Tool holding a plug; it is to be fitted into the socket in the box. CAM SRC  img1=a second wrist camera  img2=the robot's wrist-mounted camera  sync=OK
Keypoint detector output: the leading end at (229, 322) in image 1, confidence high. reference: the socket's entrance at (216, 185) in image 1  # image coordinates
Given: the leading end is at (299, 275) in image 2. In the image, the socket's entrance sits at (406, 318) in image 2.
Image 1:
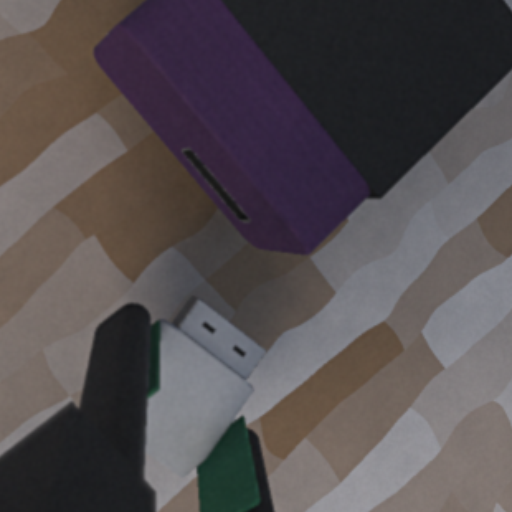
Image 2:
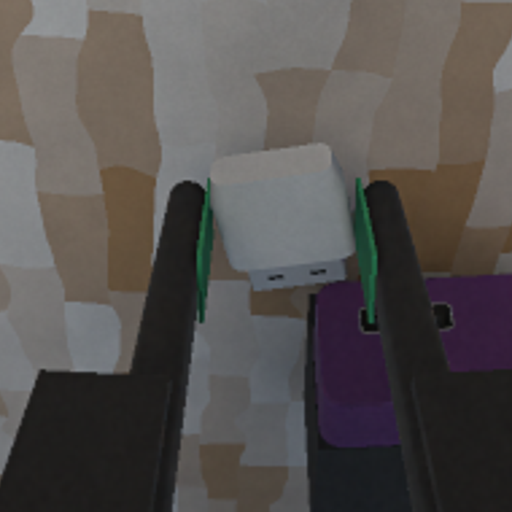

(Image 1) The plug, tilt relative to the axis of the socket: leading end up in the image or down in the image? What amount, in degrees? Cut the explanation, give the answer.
up, 10.0°
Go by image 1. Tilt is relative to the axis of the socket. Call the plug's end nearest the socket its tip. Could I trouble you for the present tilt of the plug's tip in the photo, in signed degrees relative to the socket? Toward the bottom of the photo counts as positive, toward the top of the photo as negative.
-10.0°
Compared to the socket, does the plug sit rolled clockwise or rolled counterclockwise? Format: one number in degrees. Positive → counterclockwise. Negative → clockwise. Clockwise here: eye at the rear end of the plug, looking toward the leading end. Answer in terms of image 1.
-1.2
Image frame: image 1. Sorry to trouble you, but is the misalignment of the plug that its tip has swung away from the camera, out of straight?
No
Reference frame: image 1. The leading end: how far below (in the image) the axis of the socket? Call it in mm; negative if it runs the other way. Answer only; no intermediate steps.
23.6
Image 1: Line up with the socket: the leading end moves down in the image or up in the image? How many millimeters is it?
up, 23.6 mm
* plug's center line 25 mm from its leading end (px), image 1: (160, 418)
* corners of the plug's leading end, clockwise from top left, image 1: (191, 294), (199, 298), (268, 351), (258, 346)
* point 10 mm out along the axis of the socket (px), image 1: (182, 216)
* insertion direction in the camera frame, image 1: [0.72, -0.66, 0.20]
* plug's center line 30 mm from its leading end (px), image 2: (272, 172)
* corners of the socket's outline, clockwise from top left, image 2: (359, 308), (448, 304), (453, 327), (362, 332)
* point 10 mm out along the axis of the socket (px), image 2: (411, 290)
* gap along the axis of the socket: 17.6 mm
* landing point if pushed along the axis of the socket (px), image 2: (297, 324)
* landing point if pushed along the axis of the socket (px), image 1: (286, 267)
